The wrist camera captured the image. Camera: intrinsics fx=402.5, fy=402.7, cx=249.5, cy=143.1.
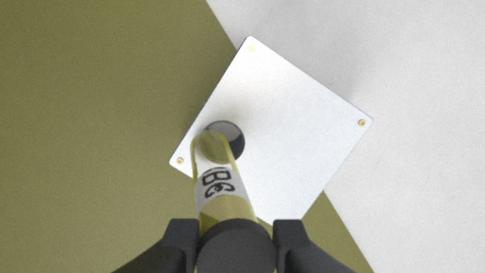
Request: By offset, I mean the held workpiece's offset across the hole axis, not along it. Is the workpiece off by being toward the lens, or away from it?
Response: Away from the lens, 4 mm.
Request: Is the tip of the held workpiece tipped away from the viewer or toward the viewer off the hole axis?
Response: Toward
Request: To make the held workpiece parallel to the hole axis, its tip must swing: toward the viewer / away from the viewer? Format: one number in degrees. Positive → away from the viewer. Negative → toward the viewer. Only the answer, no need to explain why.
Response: 4
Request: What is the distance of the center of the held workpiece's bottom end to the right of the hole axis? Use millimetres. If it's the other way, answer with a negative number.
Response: -6
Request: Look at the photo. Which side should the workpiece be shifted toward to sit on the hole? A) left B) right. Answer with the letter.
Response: B
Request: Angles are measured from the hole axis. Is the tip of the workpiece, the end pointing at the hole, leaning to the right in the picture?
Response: No
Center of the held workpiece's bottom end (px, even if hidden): (209, 147)
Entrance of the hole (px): (222, 142)
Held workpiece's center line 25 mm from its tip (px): (213, 165)
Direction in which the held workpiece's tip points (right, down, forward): [-0.18, -0.35, 0.92]
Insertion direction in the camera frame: [-0.02, -0.25, 0.97]
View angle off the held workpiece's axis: 22 degrees
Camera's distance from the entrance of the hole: 22.6 cm
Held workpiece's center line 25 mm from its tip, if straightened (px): (205, 161)
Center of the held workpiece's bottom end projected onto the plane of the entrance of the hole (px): (209, 146)
